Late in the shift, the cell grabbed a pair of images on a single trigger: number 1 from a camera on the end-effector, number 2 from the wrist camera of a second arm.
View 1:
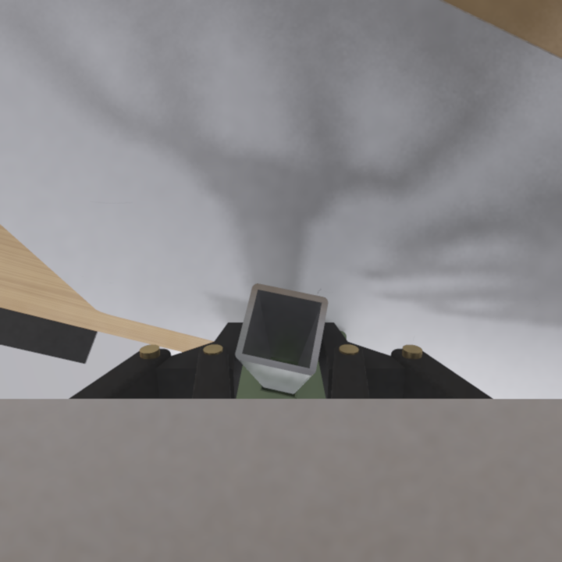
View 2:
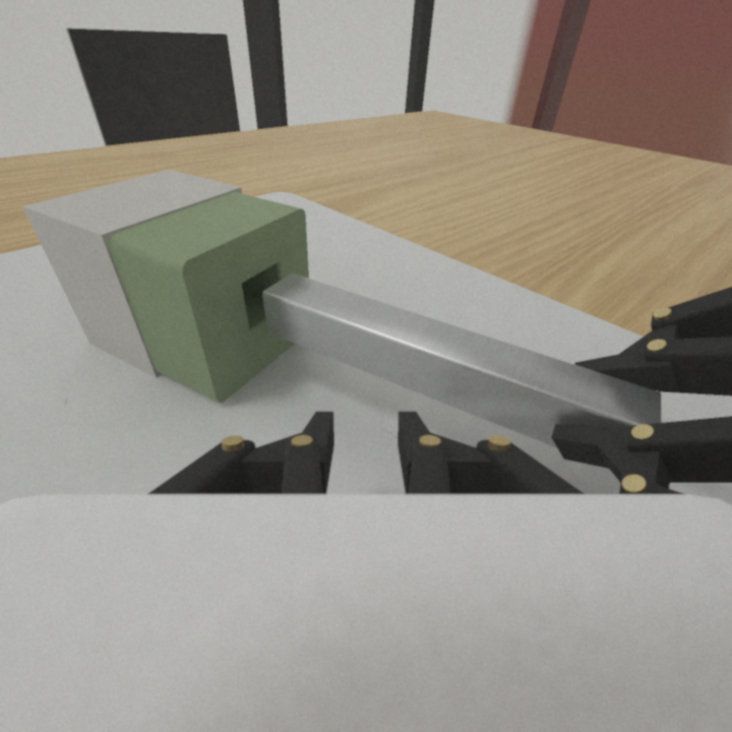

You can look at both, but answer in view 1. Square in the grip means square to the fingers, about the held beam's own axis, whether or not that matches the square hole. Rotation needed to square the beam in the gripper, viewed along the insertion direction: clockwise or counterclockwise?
Counterclockwise
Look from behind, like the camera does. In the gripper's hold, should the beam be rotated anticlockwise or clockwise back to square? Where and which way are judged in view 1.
It should be rotated anticlockwise by 12.2 degrees.
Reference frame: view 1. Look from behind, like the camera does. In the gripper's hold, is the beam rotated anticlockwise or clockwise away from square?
It's rotated clockwise by 12.2 degrees.
